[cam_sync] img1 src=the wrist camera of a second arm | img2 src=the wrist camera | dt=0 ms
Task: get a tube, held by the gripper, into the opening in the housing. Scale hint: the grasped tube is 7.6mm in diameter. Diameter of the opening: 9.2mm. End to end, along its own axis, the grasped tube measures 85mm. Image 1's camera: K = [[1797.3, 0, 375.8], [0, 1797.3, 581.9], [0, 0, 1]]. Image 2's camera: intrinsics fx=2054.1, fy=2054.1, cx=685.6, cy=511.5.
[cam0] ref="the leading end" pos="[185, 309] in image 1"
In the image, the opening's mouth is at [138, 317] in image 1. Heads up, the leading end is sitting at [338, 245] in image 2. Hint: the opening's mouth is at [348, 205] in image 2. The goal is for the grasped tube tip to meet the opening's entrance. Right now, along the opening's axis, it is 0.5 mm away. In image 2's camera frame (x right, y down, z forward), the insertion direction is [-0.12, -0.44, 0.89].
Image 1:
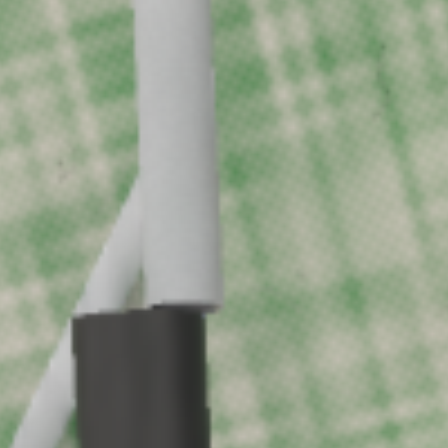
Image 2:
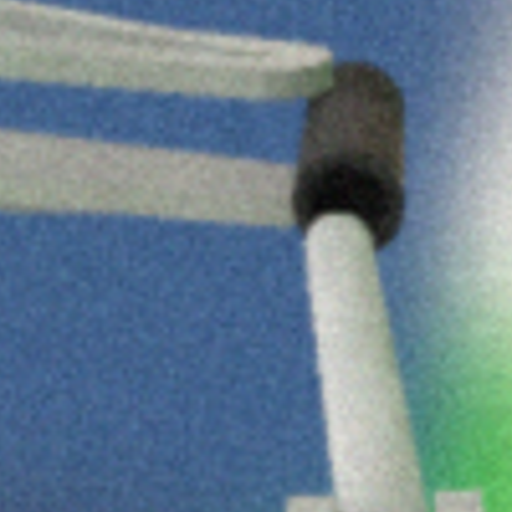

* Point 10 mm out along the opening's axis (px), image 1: [132, 214]
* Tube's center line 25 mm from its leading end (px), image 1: [174, 55]
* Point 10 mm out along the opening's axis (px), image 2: [346, 233]
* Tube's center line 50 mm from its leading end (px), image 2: [367, 417]
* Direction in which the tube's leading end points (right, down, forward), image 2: [-0.20, -0.44, 0.87]
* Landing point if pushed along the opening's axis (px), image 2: [338, 243]
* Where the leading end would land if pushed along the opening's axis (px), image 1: [185, 313]

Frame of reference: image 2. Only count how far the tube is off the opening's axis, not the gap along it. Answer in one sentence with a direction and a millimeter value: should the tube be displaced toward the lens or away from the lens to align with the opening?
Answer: It should be displaced 4.8 mm toward the lens.

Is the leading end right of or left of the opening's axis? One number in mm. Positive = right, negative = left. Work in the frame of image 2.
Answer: -0.8

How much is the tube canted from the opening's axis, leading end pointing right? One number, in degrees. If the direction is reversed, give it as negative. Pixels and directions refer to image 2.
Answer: -5

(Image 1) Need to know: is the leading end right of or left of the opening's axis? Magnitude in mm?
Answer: Right, 4.6 mm

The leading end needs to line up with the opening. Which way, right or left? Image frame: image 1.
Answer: Left
